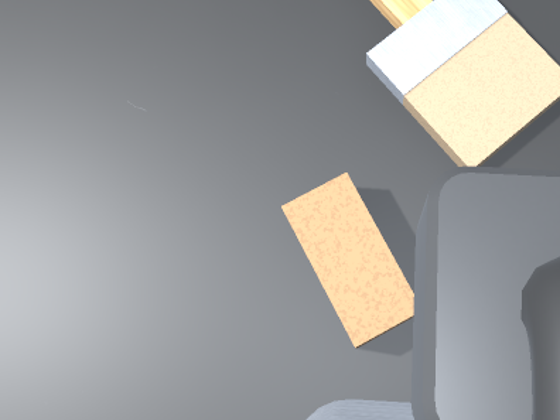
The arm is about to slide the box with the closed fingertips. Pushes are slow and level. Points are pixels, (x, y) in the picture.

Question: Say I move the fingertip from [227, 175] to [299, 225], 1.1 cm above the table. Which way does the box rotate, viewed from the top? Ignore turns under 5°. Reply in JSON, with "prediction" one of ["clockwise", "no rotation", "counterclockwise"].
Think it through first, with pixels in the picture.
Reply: In the picture, it goes mostly right.
The center of mass is at [351, 261].
The push's line passes through the center of mass.
Pushing right, through the center of mass, slides it with almost no turn.
Answer: {"prediction": "no rotation"}
